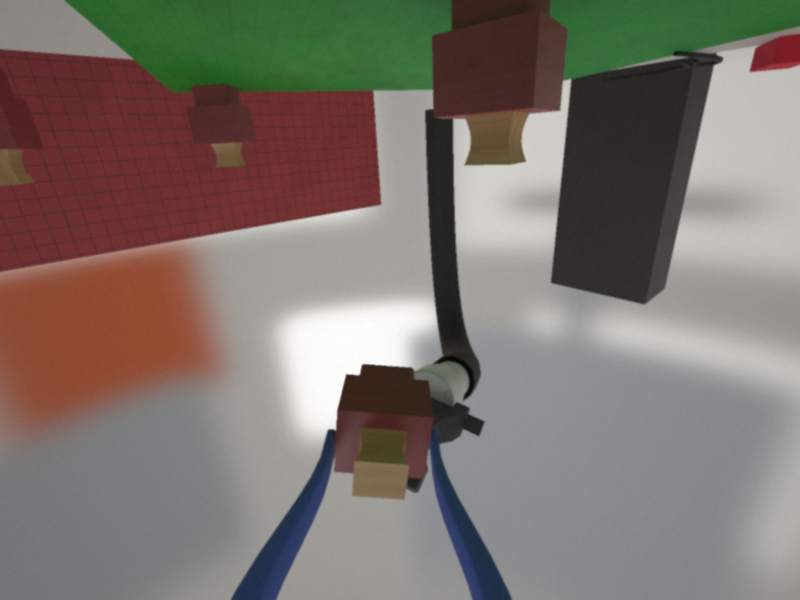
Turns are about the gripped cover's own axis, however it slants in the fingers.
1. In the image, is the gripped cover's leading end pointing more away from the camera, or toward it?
Away

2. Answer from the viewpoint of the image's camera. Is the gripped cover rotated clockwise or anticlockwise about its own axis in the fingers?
Clockwise
